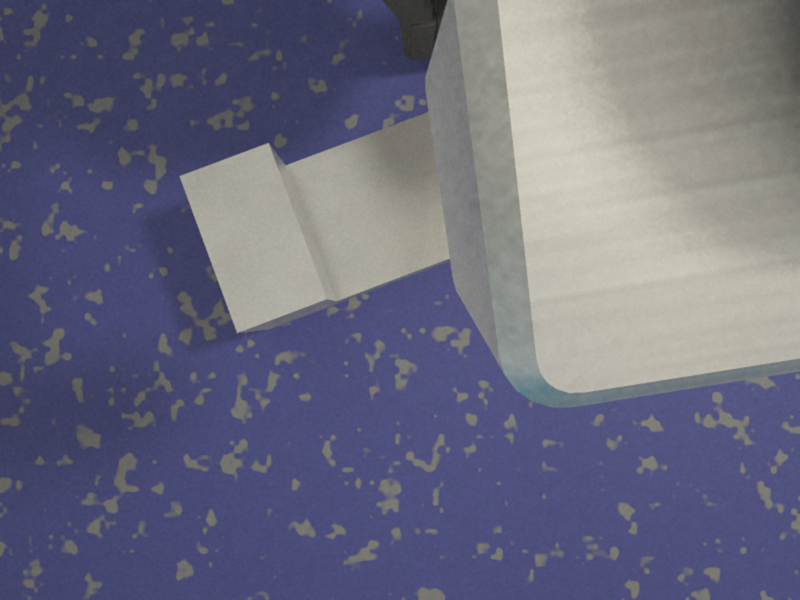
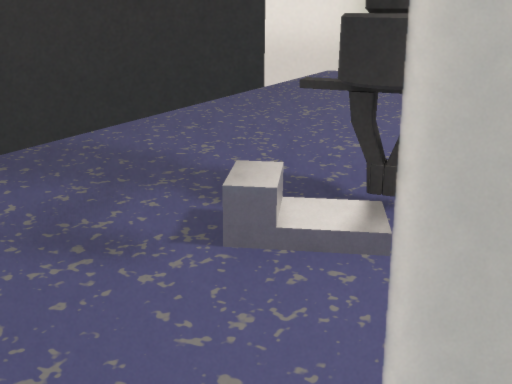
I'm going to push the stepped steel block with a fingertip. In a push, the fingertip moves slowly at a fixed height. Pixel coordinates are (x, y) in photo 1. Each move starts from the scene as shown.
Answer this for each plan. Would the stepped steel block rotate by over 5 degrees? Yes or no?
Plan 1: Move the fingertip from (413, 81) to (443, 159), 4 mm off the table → Yes
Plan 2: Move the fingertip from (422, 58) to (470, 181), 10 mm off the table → Yes
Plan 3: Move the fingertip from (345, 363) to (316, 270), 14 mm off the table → Yes
